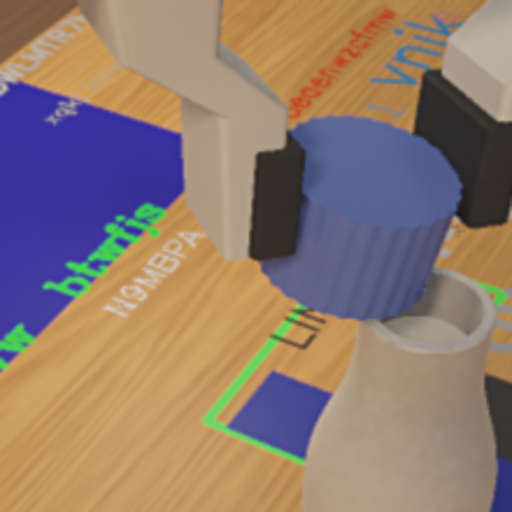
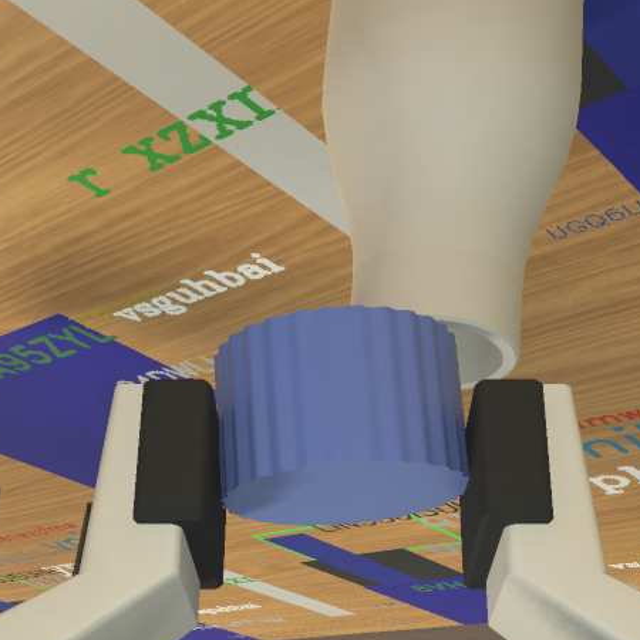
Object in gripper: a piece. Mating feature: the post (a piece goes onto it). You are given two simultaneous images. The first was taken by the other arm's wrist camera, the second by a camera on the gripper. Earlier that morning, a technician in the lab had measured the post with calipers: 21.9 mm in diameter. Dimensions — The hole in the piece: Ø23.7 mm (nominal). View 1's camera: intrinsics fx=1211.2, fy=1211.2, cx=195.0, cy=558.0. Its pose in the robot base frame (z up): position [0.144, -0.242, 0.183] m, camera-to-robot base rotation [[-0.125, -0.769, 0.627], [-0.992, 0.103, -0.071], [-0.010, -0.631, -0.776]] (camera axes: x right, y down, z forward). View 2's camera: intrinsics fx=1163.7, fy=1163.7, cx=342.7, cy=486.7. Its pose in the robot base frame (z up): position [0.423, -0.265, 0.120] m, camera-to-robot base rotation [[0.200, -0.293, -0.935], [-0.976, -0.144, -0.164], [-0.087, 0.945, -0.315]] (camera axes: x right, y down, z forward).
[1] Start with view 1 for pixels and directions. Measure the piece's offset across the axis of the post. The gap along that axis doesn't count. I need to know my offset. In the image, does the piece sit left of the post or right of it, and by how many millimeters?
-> Left of it, 15 mm
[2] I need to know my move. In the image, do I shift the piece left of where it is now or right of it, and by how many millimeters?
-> Right of it, 15 mm
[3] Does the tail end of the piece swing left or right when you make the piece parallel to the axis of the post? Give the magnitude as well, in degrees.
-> left, 10°
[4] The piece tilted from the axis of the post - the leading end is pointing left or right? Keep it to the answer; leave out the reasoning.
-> left
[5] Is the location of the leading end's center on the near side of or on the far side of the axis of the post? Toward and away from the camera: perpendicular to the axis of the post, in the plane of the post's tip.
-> far side
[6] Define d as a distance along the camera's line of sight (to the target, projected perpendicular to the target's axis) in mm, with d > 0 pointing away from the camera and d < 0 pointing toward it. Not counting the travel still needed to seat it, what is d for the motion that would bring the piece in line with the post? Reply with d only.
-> -2
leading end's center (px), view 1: (340, 261)
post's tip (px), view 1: (428, 306)
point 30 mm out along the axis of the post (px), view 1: (458, 139)
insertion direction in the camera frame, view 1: [0.01, 0.63, 0.78]
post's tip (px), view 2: (432, 357)
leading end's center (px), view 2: (335, 355)
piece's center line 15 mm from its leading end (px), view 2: (345, 477)
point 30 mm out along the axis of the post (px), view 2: (416, 587)
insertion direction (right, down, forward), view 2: [0.09, -0.95, 0.31]
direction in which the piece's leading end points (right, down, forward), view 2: [-0.08, -0.96, 0.26]
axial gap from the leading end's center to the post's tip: 5 mm
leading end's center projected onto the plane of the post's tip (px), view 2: (339, 316)
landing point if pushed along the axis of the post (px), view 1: (338, 287)
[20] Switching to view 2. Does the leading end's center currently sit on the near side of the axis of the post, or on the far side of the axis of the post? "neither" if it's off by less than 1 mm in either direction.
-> near side
